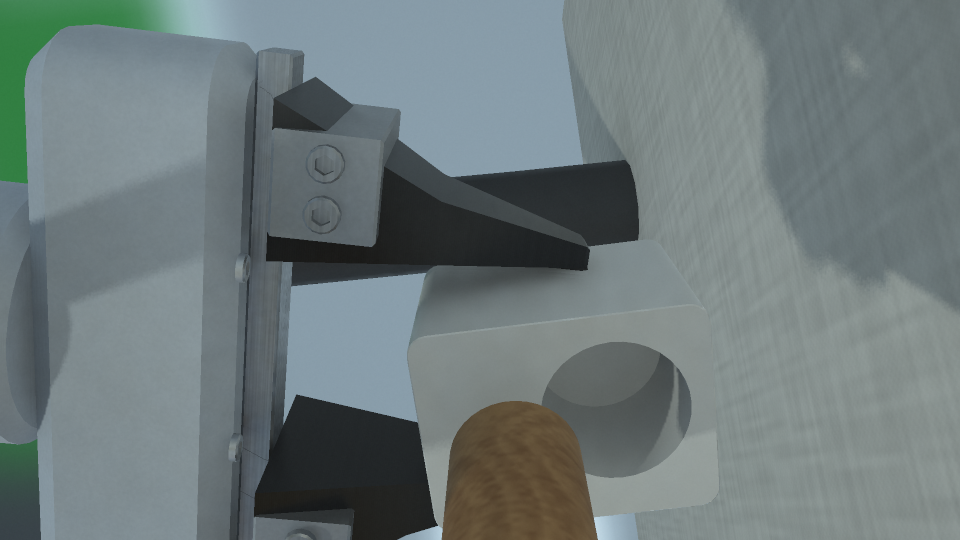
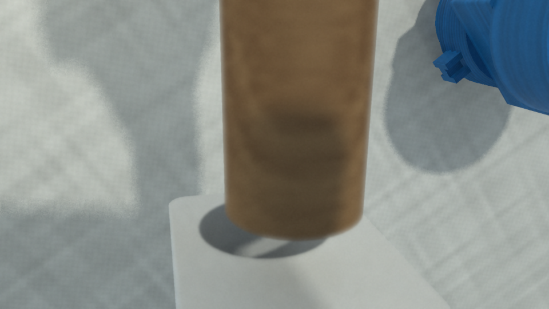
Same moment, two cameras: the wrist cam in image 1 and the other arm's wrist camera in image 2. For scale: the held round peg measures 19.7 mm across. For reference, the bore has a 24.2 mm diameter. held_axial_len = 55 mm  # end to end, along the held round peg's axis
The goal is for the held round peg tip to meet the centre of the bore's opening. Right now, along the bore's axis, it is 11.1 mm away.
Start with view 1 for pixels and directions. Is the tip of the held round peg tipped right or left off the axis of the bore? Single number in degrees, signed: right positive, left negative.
0.2
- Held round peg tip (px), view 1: (515, 460)
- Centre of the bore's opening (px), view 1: (616, 411)
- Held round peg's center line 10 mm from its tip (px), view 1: (517, 497)
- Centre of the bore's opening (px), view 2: (265, 223)
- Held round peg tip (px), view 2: (293, 206)
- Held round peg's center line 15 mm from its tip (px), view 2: (296, 105)
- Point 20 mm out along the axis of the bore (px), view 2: (265, 118)
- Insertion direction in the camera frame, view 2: [-0.01, 0.94, 0.33]
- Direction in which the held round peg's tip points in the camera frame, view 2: [-0.01, 0.94, 0.33]
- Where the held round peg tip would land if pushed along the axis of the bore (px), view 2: (292, 273)
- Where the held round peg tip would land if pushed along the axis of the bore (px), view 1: (513, 425)
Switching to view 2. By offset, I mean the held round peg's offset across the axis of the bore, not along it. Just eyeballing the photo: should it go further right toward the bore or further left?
It should go further left.
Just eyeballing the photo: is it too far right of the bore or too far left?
It's too far right.
